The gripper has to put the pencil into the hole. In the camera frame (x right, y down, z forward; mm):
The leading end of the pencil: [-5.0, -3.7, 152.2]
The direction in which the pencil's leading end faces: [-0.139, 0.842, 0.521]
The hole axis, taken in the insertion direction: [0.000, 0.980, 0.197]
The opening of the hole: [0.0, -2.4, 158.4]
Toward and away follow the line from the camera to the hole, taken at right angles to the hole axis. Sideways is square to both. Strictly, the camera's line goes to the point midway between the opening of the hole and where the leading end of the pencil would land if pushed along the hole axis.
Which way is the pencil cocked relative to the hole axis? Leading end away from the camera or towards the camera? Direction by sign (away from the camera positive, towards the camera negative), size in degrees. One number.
20
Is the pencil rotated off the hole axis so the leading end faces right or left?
left
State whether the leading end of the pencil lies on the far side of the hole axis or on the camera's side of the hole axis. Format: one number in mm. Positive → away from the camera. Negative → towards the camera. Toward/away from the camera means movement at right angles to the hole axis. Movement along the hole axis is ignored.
-5.8
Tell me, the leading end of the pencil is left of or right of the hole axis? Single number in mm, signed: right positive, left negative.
-5.1
